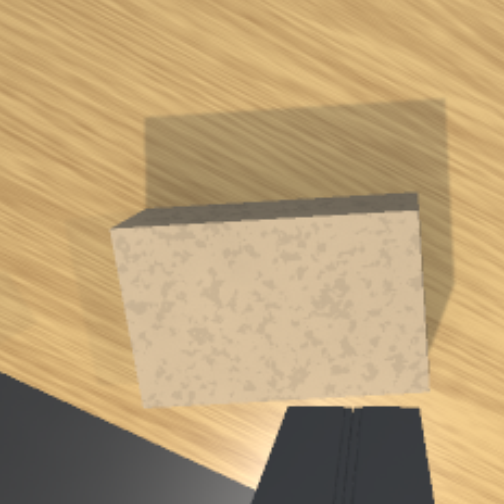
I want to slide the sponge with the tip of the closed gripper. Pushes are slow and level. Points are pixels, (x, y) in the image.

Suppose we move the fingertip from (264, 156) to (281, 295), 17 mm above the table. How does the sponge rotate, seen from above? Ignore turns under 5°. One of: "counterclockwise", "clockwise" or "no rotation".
no rotation
